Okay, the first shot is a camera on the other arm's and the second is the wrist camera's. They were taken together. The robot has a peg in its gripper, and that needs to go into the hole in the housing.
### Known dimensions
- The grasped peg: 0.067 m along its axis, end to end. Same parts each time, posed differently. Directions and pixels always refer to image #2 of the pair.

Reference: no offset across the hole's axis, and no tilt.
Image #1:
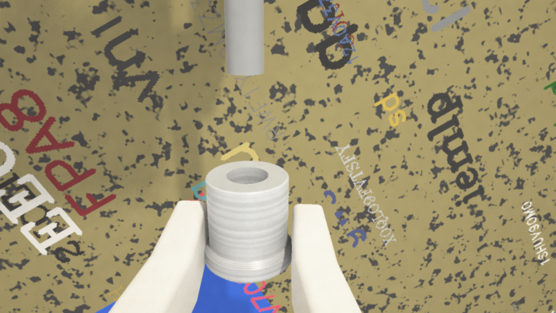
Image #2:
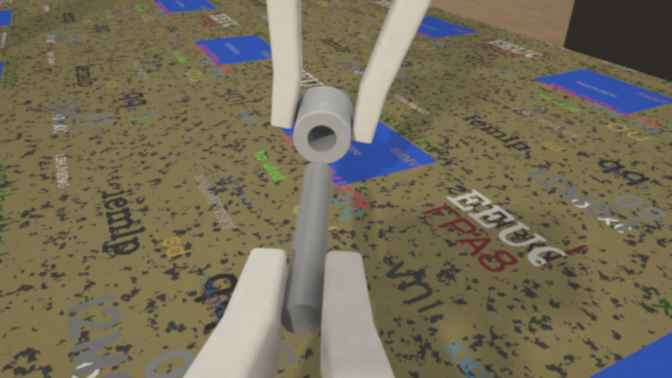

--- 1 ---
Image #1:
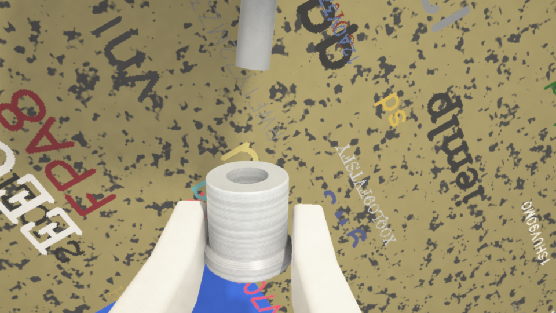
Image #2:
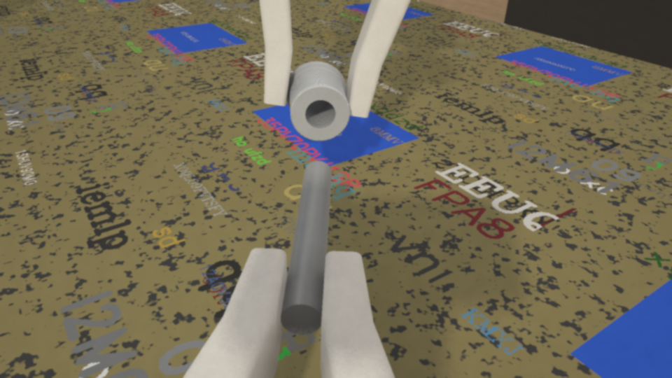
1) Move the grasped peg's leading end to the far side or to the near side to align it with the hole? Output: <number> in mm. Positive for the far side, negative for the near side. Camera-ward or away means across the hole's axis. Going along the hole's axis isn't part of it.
-9
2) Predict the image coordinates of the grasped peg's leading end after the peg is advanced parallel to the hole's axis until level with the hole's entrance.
[313, 138]
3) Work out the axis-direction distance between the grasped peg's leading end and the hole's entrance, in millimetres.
27 mm
